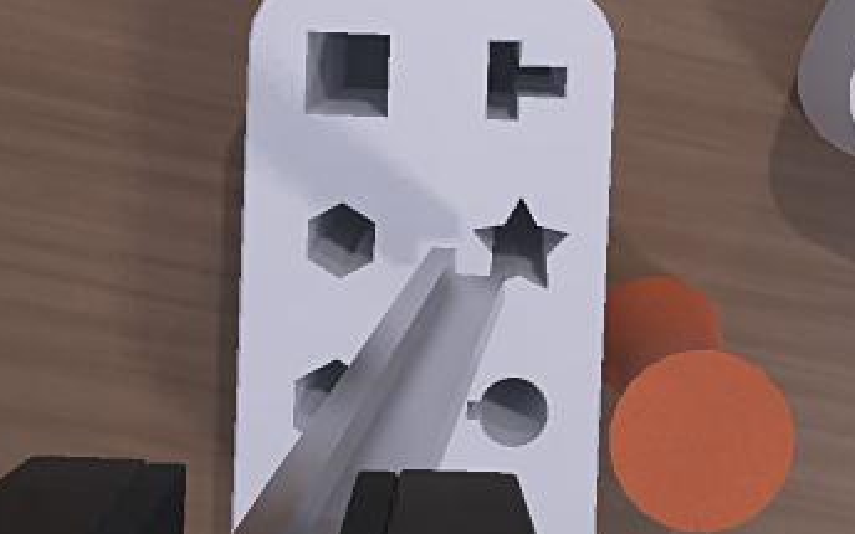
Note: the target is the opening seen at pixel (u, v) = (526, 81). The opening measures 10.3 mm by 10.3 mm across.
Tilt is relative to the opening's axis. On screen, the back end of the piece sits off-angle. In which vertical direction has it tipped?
Down
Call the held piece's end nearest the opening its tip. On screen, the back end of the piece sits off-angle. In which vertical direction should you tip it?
Up
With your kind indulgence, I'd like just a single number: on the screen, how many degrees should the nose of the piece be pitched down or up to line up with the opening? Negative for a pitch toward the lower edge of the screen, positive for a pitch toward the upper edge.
-2°
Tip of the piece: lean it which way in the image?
Left
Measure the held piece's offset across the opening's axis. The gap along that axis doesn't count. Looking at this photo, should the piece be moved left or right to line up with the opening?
It should be moved right.
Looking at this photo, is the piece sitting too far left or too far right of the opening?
It's sitting too far left.
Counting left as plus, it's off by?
7.4 mm
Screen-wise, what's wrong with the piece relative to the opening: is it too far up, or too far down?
It's too far down on the screen.
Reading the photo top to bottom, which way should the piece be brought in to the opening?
Toward the top
